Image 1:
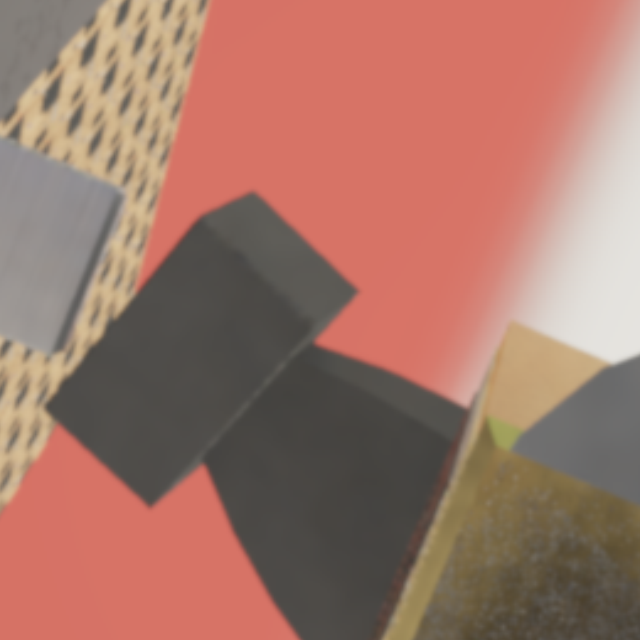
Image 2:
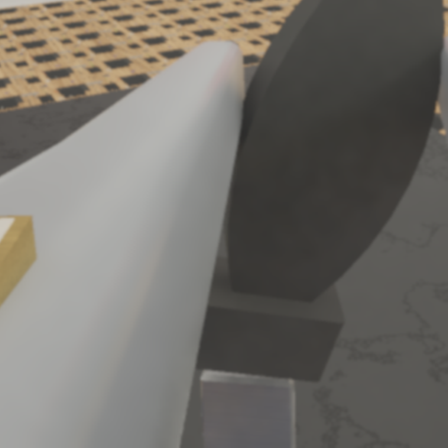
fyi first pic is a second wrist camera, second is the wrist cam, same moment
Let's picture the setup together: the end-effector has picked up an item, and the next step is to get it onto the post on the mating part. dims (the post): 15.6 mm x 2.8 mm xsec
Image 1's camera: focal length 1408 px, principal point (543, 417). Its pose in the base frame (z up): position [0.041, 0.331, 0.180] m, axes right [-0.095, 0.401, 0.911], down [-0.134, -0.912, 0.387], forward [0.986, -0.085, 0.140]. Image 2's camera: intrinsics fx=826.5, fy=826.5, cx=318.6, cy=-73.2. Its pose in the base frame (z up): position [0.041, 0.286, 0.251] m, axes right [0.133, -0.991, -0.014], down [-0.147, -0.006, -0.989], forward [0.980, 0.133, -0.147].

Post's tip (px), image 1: (95, 275)
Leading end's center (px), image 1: (147, 298)
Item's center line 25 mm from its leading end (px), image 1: (360, 498)
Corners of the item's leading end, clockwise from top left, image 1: (199, 213), (256, 186), (103, 370), (37, 411)
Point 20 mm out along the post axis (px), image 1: (314, 367)
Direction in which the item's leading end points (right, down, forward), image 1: [-0.72, -0.69, -0.09]
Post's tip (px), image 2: (247, 374)
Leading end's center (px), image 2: (247, 348)
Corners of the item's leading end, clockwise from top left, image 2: (175, 313), (308, 330), (320, 384), (177, 368)
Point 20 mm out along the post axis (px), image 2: (244, 263)
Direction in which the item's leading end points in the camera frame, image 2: [-0.32, 0.91, 0.26]
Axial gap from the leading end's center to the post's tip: 4.7 mm
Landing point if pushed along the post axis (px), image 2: (247, 374)
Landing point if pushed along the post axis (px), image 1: (94, 276)
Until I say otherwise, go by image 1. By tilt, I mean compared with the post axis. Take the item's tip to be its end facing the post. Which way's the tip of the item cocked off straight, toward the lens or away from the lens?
Away
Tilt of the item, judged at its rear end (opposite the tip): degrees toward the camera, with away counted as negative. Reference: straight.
2°
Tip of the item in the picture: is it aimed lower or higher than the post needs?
higher
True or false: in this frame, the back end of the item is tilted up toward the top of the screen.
False
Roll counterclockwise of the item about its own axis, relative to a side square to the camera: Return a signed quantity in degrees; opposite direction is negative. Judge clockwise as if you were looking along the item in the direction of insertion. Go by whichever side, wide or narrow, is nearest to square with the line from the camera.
30
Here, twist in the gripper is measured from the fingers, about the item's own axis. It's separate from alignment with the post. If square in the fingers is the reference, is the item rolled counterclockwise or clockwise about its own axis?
Counterclockwise
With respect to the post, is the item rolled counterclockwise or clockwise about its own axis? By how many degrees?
Counterclockwise, 20 degrees
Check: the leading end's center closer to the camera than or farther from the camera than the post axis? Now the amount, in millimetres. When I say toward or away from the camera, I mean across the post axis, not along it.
0.0 mm
